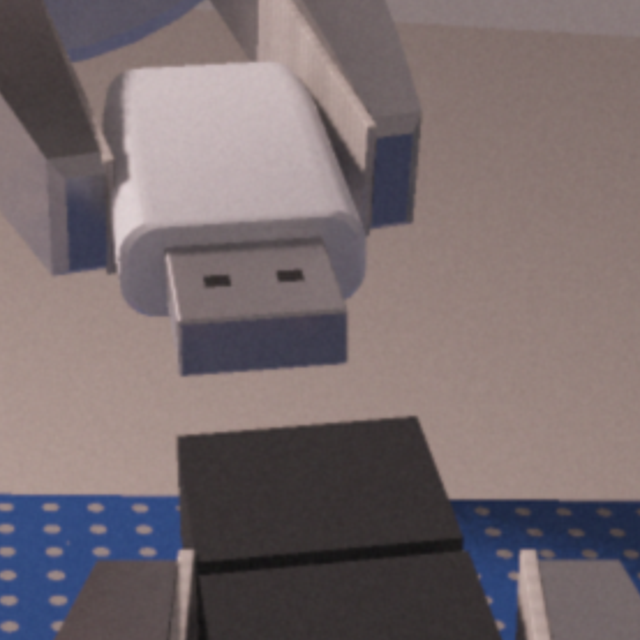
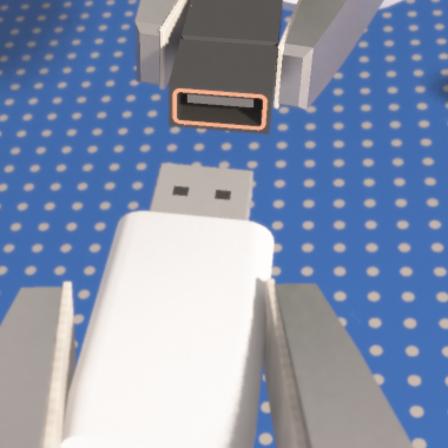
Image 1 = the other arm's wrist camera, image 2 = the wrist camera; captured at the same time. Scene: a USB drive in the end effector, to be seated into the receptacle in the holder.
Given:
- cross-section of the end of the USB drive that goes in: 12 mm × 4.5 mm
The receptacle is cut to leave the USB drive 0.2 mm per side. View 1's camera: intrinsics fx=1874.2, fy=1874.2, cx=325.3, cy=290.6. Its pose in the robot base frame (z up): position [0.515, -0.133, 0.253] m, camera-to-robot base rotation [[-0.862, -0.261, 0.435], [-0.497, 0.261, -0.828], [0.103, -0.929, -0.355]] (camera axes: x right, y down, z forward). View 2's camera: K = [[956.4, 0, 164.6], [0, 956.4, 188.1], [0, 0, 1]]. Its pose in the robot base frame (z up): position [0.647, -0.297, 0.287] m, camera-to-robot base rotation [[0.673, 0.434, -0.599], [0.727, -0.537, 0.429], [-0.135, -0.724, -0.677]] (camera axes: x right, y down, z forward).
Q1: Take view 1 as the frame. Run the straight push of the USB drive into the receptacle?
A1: Yes. It's lined up and straight, so slide it straight in.

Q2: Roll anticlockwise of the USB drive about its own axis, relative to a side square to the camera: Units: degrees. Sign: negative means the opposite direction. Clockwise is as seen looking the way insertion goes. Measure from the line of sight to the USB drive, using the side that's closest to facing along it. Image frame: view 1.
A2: 11
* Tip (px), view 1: [263, 344]
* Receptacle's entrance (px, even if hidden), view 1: [298, 476]
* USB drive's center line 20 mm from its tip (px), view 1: [233, 222]
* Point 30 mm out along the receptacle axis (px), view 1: [241, 259]
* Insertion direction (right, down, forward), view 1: [0.16, 0.46, -0.87]
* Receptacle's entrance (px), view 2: [219, 109]
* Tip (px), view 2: [206, 179]
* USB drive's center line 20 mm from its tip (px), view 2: [186, 285]
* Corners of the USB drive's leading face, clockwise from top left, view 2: [161, 161], [253, 169], [251, 197], [161, 188]
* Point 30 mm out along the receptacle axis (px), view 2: [194, 245]
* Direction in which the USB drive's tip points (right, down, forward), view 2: [0.15, -0.61, 0.78]
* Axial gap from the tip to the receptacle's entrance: 0.0168 m
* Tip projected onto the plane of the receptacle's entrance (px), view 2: [219, 109]
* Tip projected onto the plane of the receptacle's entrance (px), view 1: [298, 476]
